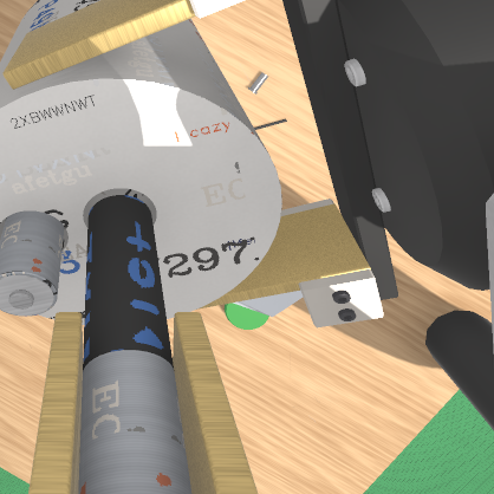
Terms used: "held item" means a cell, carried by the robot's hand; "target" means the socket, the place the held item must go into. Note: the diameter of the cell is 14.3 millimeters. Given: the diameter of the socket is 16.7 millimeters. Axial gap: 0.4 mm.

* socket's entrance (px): (119, 216)
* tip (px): (119, 217)
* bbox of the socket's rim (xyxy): [83, 188, 156, 241]
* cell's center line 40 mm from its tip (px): (131, 435)
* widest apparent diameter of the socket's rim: 73 px
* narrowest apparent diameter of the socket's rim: 53 px
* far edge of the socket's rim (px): (121, 241)
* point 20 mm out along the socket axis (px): (124, 298)
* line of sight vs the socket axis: 46 degrees
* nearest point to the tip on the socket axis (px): (119, 217)
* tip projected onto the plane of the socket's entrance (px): (119, 216)
